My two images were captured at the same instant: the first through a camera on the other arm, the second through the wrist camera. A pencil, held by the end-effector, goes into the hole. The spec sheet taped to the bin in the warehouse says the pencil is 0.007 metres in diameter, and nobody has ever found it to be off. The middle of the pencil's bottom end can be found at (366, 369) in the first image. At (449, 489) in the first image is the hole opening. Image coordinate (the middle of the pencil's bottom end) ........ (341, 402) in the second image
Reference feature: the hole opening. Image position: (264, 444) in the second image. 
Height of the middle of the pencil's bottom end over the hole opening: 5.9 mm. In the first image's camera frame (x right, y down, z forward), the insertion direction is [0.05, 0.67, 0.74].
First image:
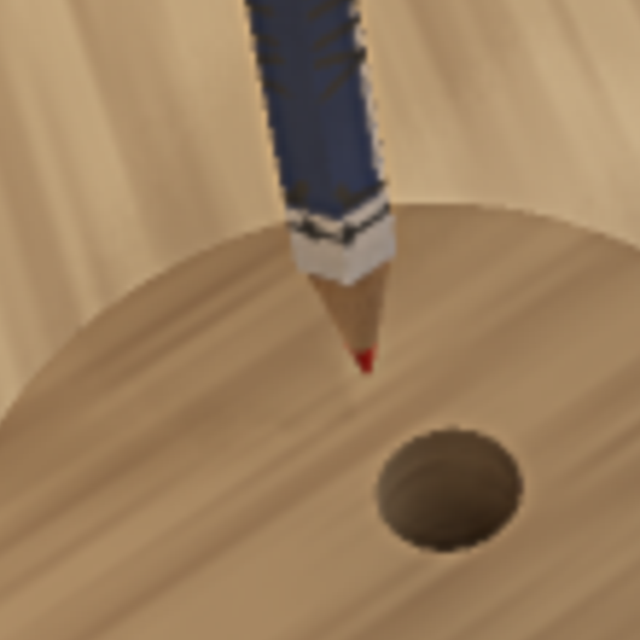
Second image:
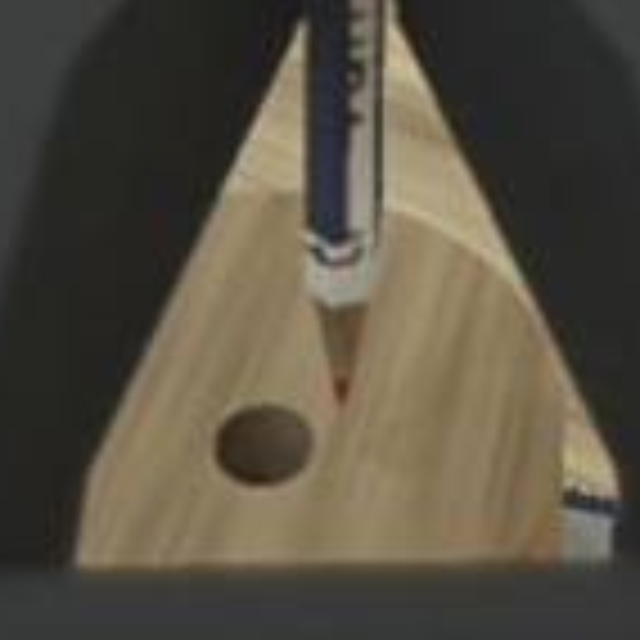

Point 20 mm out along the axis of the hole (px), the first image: (423, 298)
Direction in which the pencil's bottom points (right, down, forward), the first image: [0.06, 0.67, 0.74]
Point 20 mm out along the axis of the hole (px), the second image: (260, 260)
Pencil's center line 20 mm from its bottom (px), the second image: (343, 213)
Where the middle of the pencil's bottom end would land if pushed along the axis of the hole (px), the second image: (341, 455)
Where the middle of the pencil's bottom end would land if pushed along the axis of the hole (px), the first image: (375, 423)
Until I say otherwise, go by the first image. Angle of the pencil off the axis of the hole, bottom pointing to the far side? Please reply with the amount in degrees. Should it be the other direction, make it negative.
-0.4
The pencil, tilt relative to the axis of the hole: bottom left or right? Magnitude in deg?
0.5° right
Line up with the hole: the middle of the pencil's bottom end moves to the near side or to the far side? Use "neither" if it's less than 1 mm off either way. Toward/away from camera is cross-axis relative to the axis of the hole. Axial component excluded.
Near side
